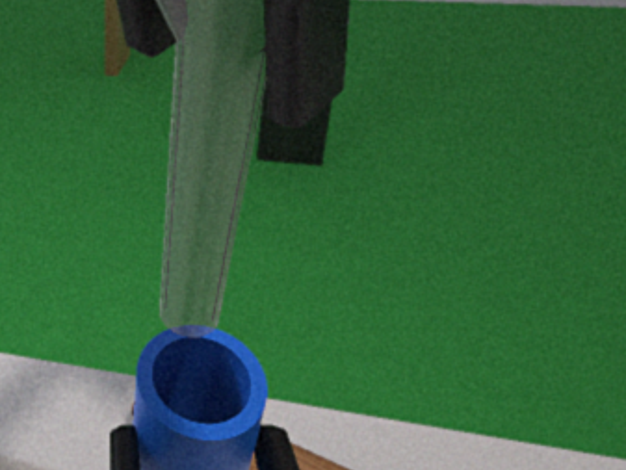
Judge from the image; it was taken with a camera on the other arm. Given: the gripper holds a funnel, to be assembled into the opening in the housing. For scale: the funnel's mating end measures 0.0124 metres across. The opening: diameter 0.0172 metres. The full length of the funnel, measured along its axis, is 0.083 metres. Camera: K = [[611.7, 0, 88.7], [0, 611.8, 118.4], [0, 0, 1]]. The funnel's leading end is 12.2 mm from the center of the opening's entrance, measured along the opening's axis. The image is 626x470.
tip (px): (188, 314)
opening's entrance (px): (201, 377)
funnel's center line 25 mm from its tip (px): (204, 192)
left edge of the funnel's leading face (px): (159, 308)
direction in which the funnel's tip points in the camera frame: [-0.02, 0.88, 0.47]
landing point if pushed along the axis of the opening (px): (183, 360)
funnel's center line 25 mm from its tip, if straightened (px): (203, 198)
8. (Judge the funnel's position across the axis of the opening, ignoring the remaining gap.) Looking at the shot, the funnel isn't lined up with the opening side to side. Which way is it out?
Left
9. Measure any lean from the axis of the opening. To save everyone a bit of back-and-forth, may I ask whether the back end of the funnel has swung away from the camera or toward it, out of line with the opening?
Away
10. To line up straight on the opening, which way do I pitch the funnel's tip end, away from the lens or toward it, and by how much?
Away from the lens, 4°
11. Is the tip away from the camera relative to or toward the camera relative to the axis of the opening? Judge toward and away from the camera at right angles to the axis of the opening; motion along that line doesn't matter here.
away
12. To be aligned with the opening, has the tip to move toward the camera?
yes
